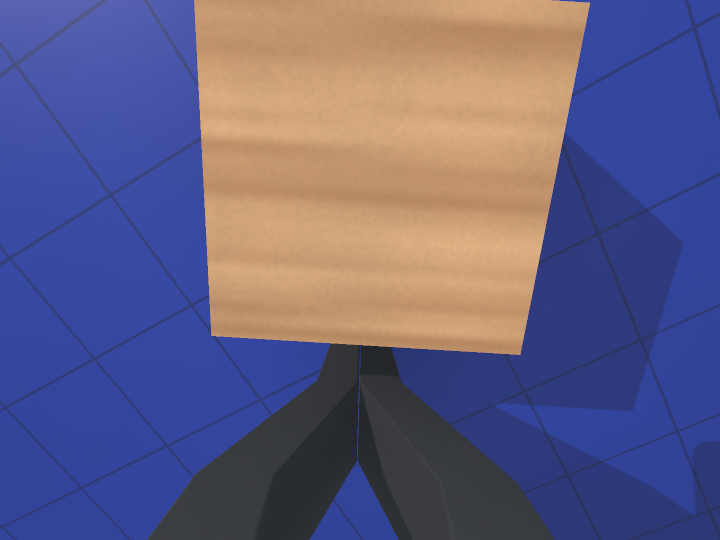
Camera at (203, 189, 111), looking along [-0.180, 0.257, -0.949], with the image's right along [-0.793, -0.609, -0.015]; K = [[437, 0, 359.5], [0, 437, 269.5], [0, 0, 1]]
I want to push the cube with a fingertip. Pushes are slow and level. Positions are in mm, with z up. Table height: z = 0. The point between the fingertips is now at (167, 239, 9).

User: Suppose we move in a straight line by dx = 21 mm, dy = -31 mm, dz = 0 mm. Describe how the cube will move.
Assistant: It slides along with almost no turn.

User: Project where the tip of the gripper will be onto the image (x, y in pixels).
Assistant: (368, 232)

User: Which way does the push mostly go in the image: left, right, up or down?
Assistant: up

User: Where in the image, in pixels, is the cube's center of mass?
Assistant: (374, 172)

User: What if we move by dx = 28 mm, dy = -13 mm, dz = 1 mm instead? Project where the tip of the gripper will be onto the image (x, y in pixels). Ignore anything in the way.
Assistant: (300, 276)
